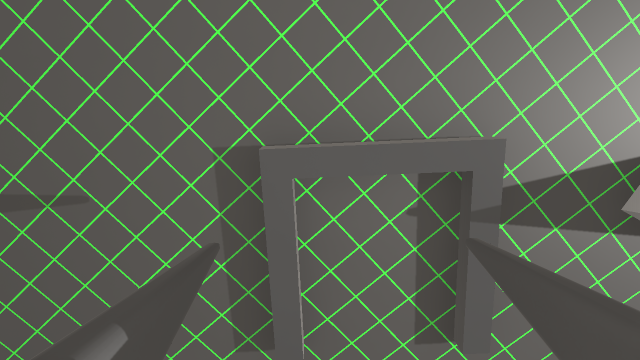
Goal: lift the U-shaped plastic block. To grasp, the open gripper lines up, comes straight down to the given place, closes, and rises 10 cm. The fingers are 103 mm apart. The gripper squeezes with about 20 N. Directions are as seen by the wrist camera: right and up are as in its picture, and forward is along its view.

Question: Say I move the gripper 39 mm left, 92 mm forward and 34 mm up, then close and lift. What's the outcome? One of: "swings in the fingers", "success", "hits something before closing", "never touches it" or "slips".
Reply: hits something before closing

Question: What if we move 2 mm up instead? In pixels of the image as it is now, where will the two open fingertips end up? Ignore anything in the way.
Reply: (219, 241) and (465, 237)

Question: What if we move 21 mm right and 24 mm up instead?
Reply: (269, 190) and (514, 185)

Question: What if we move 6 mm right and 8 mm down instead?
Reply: (233, 266) and (478, 261)
